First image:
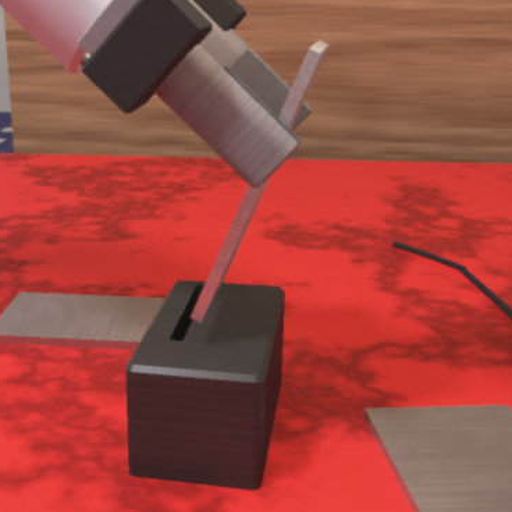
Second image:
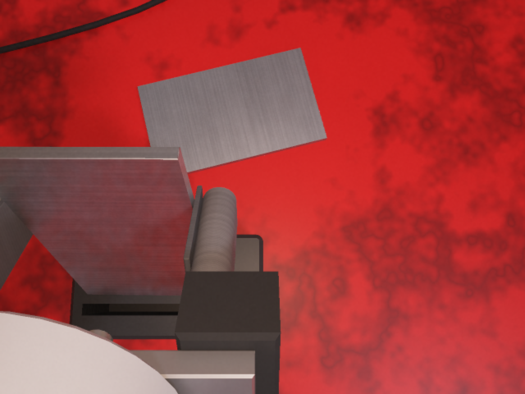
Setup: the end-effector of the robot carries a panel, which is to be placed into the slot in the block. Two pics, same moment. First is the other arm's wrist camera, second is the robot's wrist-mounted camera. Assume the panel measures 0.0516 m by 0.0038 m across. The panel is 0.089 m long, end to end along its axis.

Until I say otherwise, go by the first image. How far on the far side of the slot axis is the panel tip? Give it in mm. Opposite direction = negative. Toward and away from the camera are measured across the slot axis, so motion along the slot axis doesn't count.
-5.6

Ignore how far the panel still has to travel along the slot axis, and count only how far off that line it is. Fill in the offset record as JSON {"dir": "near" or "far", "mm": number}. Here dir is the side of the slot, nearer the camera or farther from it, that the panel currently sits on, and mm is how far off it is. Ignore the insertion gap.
{"dir": "near", "mm": 5.6}

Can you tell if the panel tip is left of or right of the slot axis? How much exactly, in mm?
Right, 6.6 mm

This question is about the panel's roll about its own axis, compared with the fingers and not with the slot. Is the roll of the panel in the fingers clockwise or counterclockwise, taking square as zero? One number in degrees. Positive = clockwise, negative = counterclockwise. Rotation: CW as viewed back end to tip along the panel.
1

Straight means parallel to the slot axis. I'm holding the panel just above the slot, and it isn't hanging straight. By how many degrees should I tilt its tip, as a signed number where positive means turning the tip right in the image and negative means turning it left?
22°

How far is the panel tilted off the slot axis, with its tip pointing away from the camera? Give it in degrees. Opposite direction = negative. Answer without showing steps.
2

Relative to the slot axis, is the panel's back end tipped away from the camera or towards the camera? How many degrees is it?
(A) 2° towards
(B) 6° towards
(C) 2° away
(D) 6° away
A

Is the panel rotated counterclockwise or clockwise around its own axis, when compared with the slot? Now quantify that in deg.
Clockwise, 1°
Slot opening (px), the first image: (190,310)
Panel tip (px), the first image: (209,294)
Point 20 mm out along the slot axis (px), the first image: (190,256)
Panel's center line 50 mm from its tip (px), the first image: (268,162)
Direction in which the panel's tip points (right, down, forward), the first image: [-0.36, 0.86, 0.37]
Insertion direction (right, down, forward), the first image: [0.01, 0.94, 0.34]
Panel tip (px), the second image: (153,290)
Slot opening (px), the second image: (146,309)
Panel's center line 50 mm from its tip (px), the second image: (117,230)
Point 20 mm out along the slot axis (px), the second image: (133,311)
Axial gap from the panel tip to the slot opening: 8.2 mm
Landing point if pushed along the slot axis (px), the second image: (157,290)
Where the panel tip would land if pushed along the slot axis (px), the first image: (209,316)
